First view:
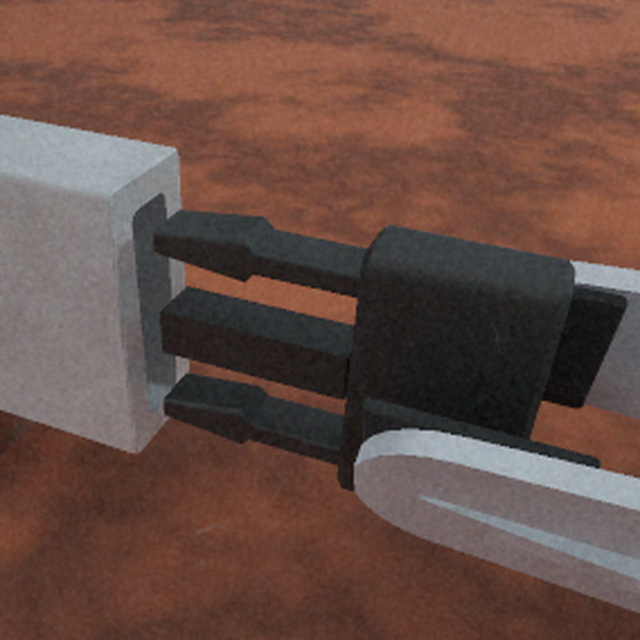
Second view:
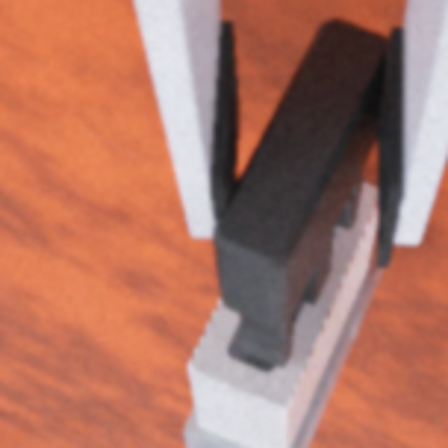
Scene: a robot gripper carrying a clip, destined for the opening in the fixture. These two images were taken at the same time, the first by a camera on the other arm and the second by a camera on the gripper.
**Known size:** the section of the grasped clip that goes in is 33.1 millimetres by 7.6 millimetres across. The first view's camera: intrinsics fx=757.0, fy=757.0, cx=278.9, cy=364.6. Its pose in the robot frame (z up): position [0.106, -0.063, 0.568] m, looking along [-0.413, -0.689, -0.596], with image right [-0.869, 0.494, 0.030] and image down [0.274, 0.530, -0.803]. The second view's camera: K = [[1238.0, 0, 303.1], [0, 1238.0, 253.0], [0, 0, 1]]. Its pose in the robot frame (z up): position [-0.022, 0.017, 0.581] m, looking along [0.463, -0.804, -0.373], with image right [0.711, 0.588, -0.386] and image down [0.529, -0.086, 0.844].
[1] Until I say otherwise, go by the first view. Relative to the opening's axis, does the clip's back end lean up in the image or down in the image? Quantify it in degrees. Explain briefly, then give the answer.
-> Leading end at (172, 318)
30 mm back along its center line: (380, 370)
If it were straight, that would be at (379, 373)
The difference has a component of 2.8 px up in the image
At about 7.81 px/mm, that's 2.8 / 7.81 = 0.4 mm
Its back end leans asin(0.4 / 30) = 1° that way, so its leading end points down in the image
So: Up, 1°
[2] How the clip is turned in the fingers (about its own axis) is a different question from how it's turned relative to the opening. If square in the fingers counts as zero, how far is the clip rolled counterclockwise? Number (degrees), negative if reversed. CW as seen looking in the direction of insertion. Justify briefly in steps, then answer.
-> Across its leading end, its midline runs from (167, 219) to (176, 402)
Square in the fingers, that would run from (145, 244) to (193, 376)
So it's rolled about 23° clockwise
So: -23
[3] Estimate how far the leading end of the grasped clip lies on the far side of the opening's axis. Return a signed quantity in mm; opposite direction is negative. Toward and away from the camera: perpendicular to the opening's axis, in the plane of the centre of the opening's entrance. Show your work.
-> The first view: leading end at (172, 318), opening at (157, 310)
The second view: leading end at (301, 281), opening at (288, 276)
Let g be the gap along the axis, d the offset away from the first view's camera, and s the offset downward in the first view
s ≈ 0.4 mm
In the first view it looks 2.3 mm out along the axis: 0.89 g + 0.45 d = 2.3
In the second view it looks -0.7 mm out along the axis: 0.38 g + 0.78 d + 0.5 s = -0.7
Solving: g = 4.2 mm, d = -3.2 mm
So: -3.2
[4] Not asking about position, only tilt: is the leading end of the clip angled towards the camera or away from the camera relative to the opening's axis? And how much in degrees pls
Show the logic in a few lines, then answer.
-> Leading end at (172, 318)
30 mm back along its center line: (380, 370)
If it were straight, that would be at (379, 373)
The difference has a component of 0.6 px away from the camera
At about 1.31 px/mm, that's 0.6 / 1.31 = 0.5 mm
Its back end leans asin(0.5 / 30) = 1° that way, so its leading end points towards the camera
So: Towards, 1°
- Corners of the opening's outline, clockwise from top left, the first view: (131, 214), (165, 189), (177, 386), (150, 418)
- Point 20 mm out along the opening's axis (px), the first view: (284, 344)
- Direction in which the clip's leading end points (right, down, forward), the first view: [-0.93, -0.24, 0.28]
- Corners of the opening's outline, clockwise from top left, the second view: (304, 183), (350, 201), (272, 375), (223, 355)
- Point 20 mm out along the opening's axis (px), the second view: (291, 227)
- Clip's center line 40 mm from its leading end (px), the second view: (304, 168)
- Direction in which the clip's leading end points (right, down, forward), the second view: [-0.01, 0.40, 0.92]
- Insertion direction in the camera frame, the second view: [-0.03, 0.39, 0.92]
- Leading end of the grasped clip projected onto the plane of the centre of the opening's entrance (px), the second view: (300, 290)
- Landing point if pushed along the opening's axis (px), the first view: (146, 311)
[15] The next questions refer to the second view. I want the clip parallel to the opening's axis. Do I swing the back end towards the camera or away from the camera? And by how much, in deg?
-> 0°
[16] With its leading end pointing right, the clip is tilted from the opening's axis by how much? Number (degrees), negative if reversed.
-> 1
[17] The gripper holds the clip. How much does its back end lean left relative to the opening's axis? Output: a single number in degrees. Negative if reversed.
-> 1
